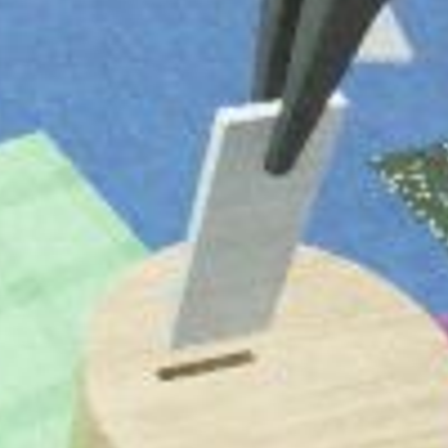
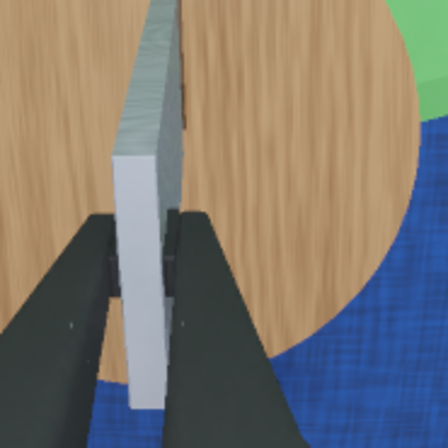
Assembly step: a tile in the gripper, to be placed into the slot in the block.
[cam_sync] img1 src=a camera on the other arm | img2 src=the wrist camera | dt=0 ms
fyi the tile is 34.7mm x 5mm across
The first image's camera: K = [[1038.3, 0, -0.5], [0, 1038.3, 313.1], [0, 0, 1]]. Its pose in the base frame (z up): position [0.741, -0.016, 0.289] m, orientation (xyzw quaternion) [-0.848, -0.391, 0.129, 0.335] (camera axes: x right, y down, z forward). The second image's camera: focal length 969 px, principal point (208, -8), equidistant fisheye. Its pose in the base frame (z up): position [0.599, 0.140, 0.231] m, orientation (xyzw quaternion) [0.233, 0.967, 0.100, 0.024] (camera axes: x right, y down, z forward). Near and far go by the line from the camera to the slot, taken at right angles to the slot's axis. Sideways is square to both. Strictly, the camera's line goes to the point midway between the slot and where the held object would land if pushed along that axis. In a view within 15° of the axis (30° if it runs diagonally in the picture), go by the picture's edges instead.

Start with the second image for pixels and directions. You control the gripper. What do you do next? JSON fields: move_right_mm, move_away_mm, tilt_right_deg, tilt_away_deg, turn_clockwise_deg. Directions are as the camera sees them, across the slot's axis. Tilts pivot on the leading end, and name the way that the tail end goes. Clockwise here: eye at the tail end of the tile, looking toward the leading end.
{"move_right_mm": 0.0, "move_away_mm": 0.0, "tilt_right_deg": 0, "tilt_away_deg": 0, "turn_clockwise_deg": 0}
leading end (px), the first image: (215, 336)
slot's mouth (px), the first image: (206, 366)
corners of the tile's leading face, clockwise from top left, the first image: (162, 340), (261, 320), (268, 331), (168, 352)
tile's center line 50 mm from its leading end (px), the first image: (250, 220)
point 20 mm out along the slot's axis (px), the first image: (218, 326)
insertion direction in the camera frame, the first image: [-0.04, 0.67, 0.74]
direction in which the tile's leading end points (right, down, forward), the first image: [-0.04, 0.67, 0.74]
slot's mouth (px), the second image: (170, 55)
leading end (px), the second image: (168, 75)
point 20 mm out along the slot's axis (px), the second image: (167, 82)
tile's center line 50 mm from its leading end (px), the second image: (156, 167)
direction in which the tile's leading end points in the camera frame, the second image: [0.00, -0.20, 0.98]
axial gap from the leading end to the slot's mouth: 15.1 mm
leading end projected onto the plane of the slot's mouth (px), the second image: (171, 55)
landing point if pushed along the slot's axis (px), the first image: (206, 365)

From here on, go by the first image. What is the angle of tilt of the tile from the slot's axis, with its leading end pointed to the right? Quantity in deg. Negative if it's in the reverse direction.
0

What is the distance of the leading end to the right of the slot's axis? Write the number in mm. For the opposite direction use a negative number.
0.0
